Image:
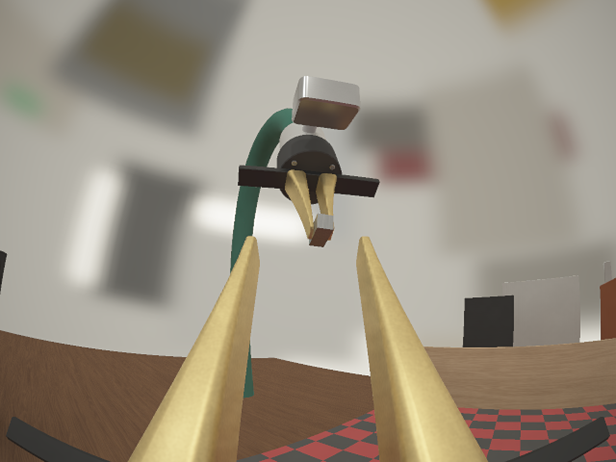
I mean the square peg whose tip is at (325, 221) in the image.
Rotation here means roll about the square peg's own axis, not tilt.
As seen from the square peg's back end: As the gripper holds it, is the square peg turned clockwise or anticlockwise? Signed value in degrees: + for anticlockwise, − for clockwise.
5

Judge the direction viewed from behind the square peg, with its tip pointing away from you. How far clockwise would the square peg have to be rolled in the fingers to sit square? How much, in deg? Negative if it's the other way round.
5

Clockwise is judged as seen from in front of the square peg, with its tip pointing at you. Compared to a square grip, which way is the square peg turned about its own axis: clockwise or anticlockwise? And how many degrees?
Clockwise, 5 degrees
